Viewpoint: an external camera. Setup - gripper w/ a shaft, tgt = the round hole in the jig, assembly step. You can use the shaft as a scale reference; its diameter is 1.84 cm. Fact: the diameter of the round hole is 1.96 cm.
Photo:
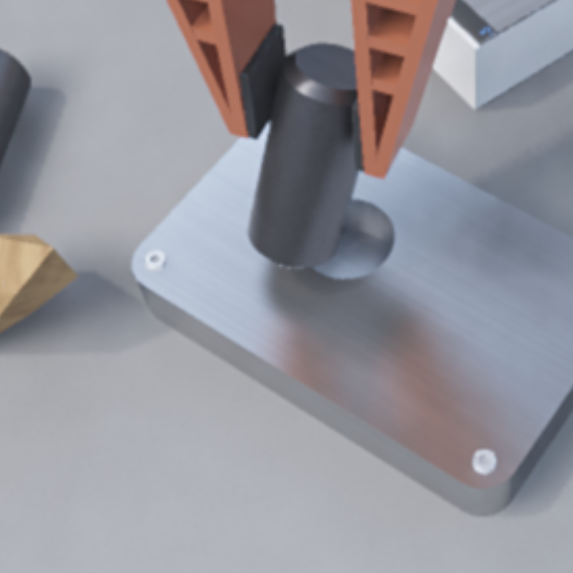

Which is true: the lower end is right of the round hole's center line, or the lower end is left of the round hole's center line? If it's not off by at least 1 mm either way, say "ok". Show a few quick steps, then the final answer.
Lower end at (291, 243), round hole at (347, 237)
Gap along the axis ≈ 6.4 mm
Pushed straight in, it lands at (294, 260)
Its miss has a component of 55.3 px left
Scale that way ≈ 4.94 px/mm
Offset = 55.3 / 4.94 = 11.2 mm
So: left
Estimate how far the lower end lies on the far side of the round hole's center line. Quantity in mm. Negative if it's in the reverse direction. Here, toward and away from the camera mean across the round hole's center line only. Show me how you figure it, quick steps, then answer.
Lower end at (291, 243), round hole at (347, 237)
Gap along the axis ≈ 6.4 mm
Pushed straight in, it lands at (294, 260)
Its miss has a component of 13.7 px toward the camera
Scale that way ≈ 4.12 px/mm
Offset = 13.7 / 4.12 = 3.3 mm
So: -3.3
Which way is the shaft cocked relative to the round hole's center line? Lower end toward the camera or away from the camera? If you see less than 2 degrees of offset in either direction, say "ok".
toward
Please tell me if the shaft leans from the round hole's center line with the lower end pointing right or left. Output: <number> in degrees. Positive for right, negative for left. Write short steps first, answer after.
Lower end at (291, 243)
30 mm back along its center line: (321, 122)
If it were straight, that would be at (272, 152)
The difference has a component of 53.0 px right
At about 5.54 px/mm, that's 53.0 / 5.54 = 9.6 mm
Its upper end leans asin(9.6 / 30) = 19° that way, so its lower end points left
So: -19
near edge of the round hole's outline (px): (354, 277)
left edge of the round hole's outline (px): (299, 245)
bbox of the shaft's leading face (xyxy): [255, 219, 326, 268]
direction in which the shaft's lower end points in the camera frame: [-0.25, 0.75, 0.61]
